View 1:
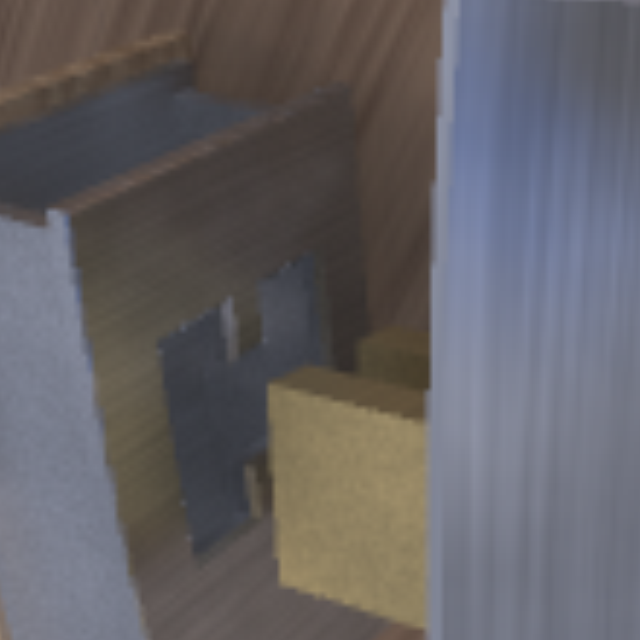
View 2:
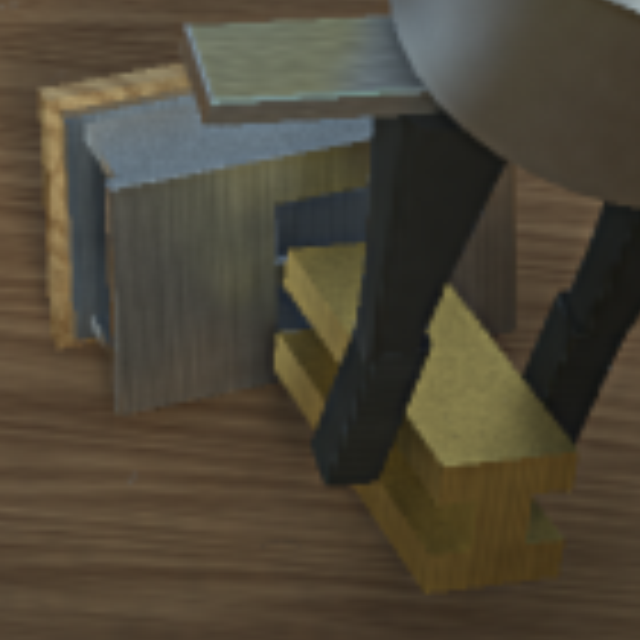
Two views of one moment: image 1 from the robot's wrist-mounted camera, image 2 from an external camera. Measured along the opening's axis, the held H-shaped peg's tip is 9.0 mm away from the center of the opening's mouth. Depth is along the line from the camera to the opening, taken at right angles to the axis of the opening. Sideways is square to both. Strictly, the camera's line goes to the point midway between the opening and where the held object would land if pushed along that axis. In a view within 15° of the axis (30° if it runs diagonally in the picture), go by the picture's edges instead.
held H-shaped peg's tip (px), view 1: (336, 450)
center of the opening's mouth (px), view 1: (258, 405)
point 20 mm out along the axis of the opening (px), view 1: (393, 444)
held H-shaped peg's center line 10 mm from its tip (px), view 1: (405, 469)
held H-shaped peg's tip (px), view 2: (343, 302)
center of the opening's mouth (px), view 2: (351, 259)
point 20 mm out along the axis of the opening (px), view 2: (391, 314)
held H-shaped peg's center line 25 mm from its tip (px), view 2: (395, 375)
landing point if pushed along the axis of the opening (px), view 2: (326, 278)
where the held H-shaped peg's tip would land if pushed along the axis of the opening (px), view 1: (278, 432)

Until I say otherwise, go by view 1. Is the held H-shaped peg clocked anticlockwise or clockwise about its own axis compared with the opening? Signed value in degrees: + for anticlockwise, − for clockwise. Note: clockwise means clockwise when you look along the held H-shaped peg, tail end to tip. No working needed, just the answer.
-7.8

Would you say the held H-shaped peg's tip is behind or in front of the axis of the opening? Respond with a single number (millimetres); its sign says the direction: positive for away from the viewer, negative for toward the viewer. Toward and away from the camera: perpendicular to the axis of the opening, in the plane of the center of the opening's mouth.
5.4

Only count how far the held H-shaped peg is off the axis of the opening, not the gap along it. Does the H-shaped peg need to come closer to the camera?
Yes.

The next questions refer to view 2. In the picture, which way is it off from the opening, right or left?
left
